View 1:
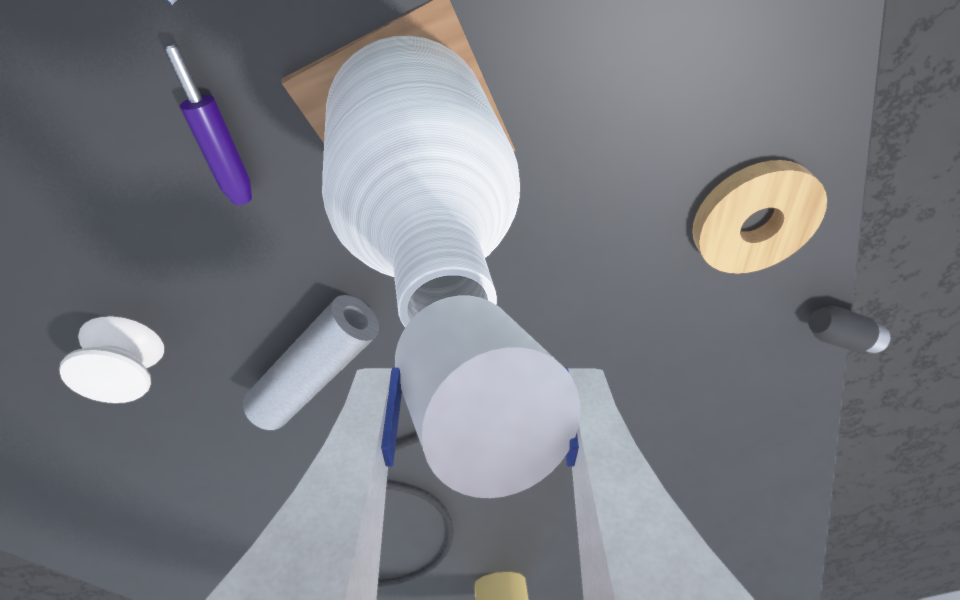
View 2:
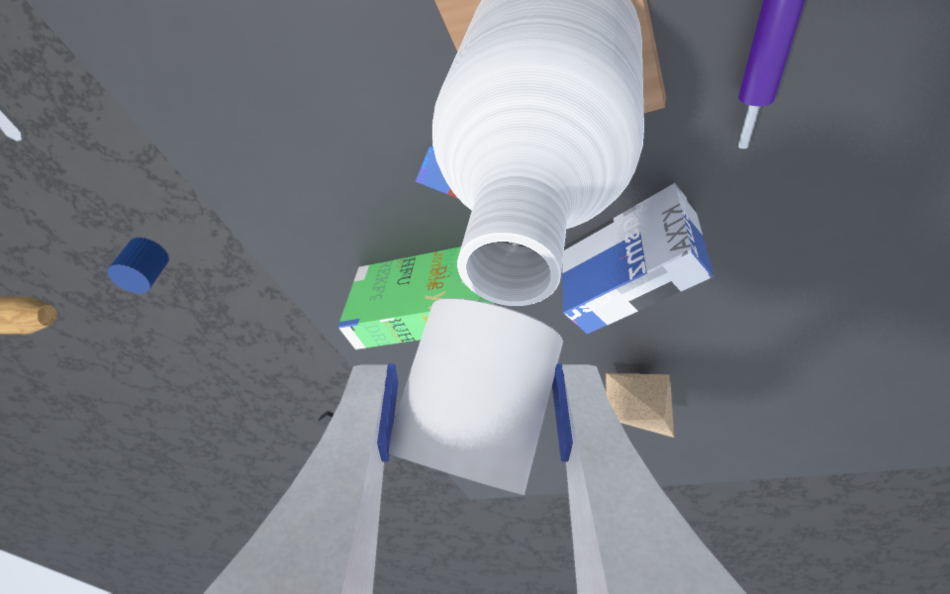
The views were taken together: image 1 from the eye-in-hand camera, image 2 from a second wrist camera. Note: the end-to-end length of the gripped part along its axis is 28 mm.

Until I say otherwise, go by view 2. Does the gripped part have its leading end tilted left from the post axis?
No
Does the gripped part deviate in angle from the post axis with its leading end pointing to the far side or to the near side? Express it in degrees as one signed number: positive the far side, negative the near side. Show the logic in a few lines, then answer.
If it were straight, the gripped part would be seen about 52° from end-on
It's seen about 76° from end-on
Its back end leans 76 - 52 = 24° to the far side, so its leading end points to the near side
=> -24
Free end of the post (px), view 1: (448, 307)
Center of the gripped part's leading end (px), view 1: (458, 356)
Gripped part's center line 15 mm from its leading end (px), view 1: (480, 389)
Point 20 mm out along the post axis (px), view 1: (463, 376)
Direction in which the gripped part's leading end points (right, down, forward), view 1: [-0.28, -0.28, 0.92]
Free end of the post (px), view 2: (508, 273)
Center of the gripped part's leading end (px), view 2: (497, 323)
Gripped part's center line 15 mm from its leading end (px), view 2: (474, 400)
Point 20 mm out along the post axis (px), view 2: (492, 350)
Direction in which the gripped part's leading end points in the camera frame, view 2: [0.28, -0.92, 0.28]
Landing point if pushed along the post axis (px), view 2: (507, 270)
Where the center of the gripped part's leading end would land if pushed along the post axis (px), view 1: (448, 309)
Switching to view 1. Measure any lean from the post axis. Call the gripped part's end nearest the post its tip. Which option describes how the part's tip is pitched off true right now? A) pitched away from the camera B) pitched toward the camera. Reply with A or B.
A
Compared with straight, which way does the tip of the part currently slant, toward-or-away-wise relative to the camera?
Away from the camera
